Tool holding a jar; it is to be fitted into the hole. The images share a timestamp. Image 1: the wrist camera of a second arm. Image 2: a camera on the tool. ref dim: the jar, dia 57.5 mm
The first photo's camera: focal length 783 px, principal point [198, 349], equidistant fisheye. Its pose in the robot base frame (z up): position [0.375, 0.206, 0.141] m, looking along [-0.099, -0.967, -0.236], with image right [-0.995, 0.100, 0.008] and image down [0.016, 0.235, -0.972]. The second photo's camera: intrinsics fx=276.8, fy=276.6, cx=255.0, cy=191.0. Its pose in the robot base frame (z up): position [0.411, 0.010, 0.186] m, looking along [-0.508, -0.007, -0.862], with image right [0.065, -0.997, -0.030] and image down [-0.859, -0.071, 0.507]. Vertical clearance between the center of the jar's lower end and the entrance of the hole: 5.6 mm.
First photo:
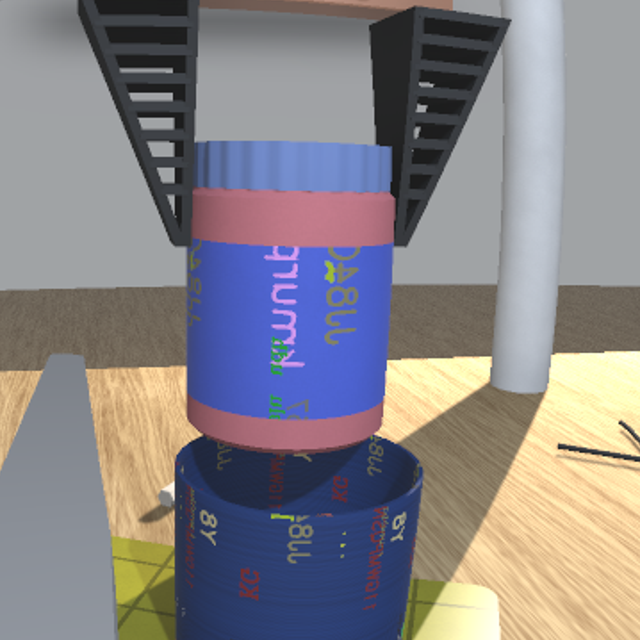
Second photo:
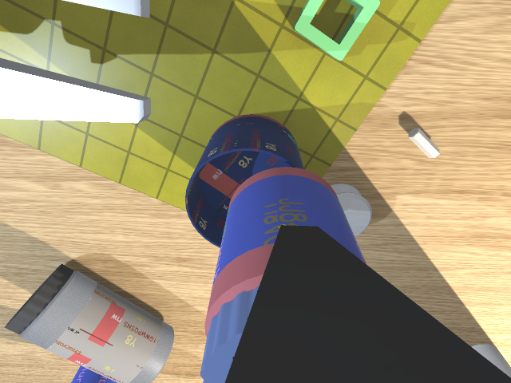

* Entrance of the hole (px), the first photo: [299, 462]
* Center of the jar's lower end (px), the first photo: [284, 421]
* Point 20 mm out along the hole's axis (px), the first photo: [302, 392]
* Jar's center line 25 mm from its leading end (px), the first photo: [287, 337]
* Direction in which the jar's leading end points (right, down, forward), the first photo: [-0.01, 0.97, 0.24]
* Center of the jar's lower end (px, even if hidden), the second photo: [283, 215]
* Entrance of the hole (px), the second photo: [248, 207]
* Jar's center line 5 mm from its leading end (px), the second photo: [283, 220]
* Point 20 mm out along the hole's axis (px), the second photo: [245, 230]
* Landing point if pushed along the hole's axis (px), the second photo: [282, 209]
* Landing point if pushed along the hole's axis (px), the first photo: [283, 439]

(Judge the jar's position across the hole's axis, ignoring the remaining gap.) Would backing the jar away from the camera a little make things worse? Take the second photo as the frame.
Yes

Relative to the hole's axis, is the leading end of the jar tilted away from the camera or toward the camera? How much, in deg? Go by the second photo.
0 deg

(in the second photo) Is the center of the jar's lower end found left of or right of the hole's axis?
Right

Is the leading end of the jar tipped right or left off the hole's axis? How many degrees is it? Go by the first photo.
0 deg
